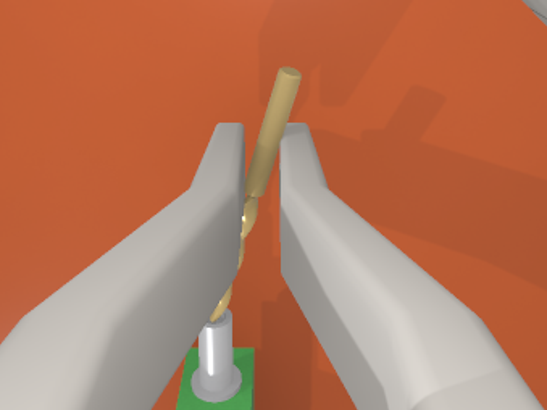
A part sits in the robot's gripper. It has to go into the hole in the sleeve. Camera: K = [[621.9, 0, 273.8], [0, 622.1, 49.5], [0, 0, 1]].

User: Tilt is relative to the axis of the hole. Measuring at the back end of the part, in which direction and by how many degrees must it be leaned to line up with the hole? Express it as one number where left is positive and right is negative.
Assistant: +14°

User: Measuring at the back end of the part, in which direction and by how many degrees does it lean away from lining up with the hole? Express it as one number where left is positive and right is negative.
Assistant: -14°

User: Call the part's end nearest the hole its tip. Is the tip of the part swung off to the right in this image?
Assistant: No.

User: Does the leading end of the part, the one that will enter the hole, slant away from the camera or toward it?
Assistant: away

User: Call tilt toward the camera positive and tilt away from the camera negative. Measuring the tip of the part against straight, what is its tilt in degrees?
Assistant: -11°

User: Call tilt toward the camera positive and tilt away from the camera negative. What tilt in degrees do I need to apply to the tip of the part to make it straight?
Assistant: +11°
